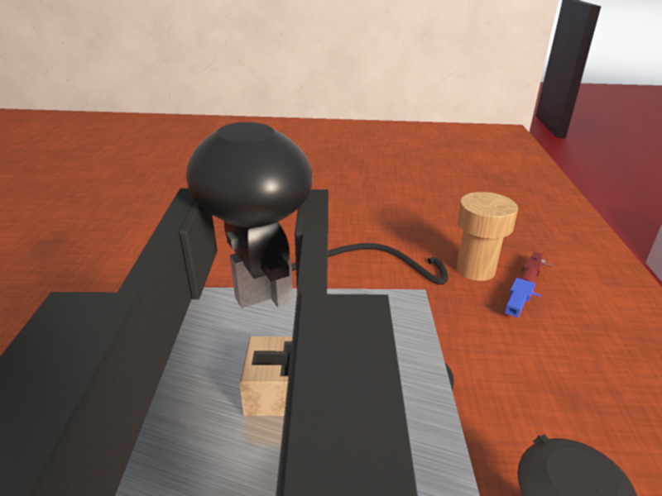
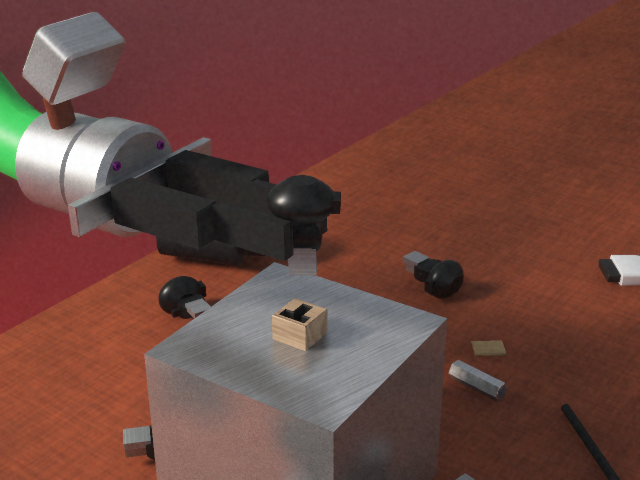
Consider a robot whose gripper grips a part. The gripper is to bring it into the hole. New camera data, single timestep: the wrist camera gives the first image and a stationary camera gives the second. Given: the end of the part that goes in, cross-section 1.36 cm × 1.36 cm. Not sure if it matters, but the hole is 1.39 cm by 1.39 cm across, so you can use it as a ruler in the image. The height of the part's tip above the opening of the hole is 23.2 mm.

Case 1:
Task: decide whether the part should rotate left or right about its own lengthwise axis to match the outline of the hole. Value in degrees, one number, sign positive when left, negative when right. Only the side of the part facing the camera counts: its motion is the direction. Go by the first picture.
+29.2
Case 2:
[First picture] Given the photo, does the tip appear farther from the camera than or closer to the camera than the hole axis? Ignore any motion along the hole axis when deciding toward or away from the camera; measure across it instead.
farther
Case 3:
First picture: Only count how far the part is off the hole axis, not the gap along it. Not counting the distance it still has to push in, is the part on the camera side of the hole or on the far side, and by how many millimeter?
On the far side, 1 mm.
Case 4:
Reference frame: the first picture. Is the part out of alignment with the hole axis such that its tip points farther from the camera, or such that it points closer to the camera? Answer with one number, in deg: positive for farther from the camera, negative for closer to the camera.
+1.0
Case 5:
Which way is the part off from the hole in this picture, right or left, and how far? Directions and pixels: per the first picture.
Left, 3 mm
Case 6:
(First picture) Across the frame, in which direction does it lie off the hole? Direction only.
left
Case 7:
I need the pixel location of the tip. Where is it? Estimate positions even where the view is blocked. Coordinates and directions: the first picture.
(261, 297)
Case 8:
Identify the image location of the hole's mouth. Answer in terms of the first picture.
(277, 357)
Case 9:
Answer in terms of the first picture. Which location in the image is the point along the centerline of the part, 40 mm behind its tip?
(248, 164)
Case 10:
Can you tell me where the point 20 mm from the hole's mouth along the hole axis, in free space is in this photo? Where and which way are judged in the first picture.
(274, 306)
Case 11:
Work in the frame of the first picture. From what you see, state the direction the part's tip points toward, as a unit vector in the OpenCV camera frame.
[-0.01, 0.84, 0.55]
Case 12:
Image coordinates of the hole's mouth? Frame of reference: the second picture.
(299, 311)
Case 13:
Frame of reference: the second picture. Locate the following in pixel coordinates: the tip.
(303, 269)
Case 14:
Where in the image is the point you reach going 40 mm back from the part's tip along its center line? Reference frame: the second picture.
(301, 195)
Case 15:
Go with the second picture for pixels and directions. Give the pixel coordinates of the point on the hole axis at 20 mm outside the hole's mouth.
(299, 277)
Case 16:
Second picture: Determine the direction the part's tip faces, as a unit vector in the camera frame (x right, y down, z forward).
[0.02, 0.89, 0.46]
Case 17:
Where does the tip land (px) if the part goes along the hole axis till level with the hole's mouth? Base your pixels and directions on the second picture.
(304, 308)
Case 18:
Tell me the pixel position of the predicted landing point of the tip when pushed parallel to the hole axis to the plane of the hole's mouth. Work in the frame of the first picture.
(266, 357)
